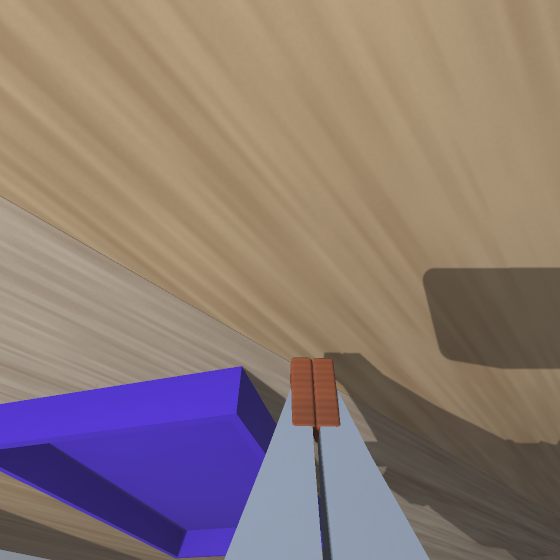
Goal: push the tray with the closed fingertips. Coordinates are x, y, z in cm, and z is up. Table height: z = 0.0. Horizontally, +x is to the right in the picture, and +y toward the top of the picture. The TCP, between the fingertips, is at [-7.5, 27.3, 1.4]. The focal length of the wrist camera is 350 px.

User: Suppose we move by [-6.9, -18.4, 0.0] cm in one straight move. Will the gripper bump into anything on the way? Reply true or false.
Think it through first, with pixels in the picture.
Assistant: Path of the gripper's tip: [311, 366] to [192, 525]
Height above the table: 1.4 cm to 1.4 cm
After 3.7 cm, a finger hits the tray at [253, 438].
Answer: true
